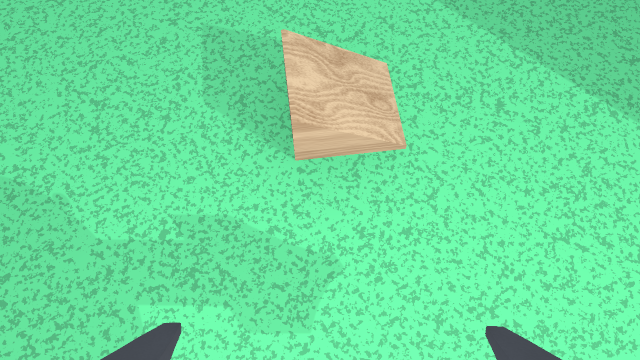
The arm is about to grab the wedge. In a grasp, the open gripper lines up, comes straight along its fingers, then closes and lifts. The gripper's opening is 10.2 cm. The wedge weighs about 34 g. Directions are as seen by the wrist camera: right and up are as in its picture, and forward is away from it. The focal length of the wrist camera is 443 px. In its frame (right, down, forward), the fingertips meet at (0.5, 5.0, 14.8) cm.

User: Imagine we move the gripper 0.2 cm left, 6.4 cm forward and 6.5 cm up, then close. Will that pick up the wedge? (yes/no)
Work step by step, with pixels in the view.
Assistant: Open fingertips: (219, 146) and (432, 148)
Their height above the table: 0.9 cm
Way in: clear.
The fingers overlap it by 0.5 cm from their tips.
They meet a corner or a slope.
That's too steep for friction to hold.
Answer: no
